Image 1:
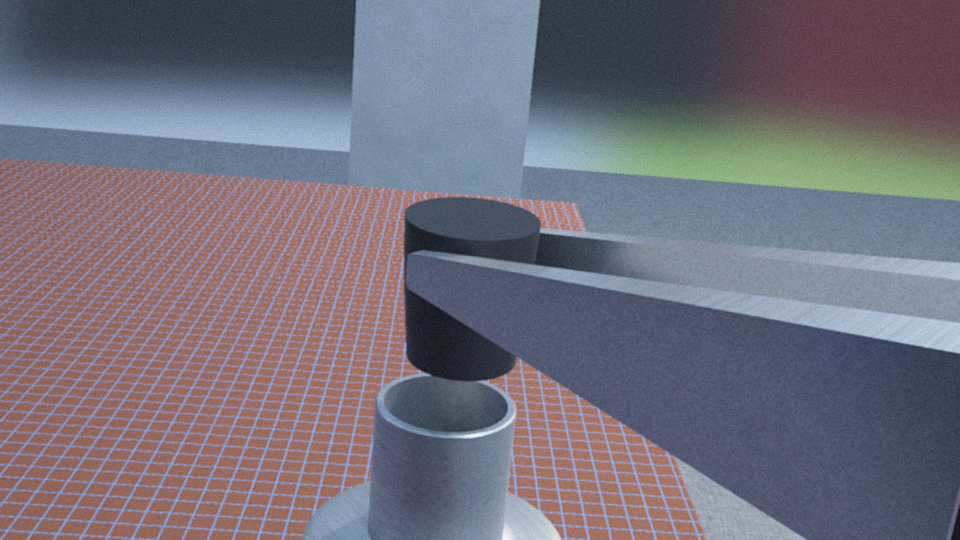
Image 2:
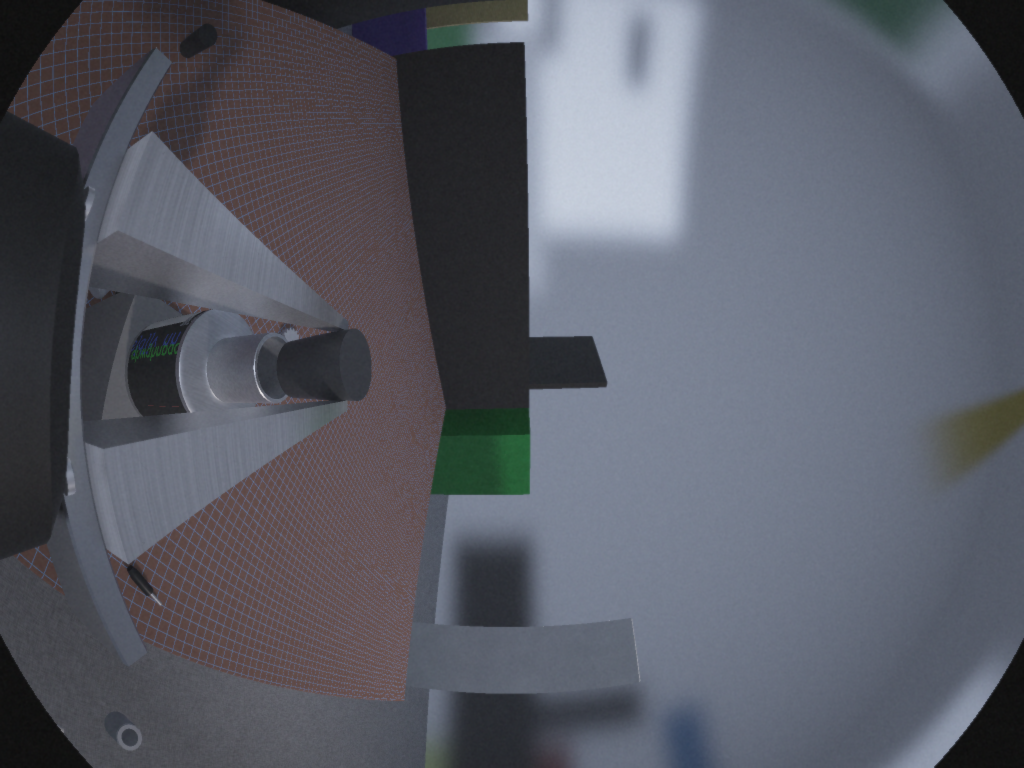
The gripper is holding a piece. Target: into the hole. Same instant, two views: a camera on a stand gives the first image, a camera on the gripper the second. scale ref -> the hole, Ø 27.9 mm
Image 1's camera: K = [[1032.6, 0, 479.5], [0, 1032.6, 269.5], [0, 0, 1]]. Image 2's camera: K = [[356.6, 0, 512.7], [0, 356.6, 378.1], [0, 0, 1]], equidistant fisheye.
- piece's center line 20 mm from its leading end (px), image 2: [331, 366]
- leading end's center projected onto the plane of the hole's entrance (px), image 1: [457, 403]
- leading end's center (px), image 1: [461, 355]
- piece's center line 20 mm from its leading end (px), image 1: [468, 270]
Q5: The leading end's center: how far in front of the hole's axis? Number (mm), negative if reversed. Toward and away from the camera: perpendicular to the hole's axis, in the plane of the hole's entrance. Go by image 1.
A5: 0.4
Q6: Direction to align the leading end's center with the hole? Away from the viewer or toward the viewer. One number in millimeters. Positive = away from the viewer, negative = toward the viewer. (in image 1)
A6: 0.4
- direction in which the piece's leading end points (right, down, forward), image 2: [-1.00, 0.05, 0.03]
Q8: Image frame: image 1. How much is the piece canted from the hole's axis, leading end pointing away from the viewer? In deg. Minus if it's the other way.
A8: 2
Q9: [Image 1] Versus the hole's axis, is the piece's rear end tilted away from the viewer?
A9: no
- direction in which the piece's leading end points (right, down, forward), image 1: [-0.08, 0.93, 0.35]
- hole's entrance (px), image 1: [446, 402]
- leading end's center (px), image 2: [293, 369]
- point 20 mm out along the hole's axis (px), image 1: [452, 319]
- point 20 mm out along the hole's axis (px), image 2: [311, 366]
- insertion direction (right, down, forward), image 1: [-0.08, 0.94, 0.32]
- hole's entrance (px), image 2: [276, 367]
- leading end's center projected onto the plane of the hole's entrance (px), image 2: [273, 370]
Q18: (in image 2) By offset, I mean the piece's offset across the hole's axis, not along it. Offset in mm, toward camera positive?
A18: 2.3 mm
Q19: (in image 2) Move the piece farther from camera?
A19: Yes
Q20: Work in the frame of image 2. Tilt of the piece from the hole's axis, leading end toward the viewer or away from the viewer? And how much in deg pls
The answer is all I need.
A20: 1 degree away
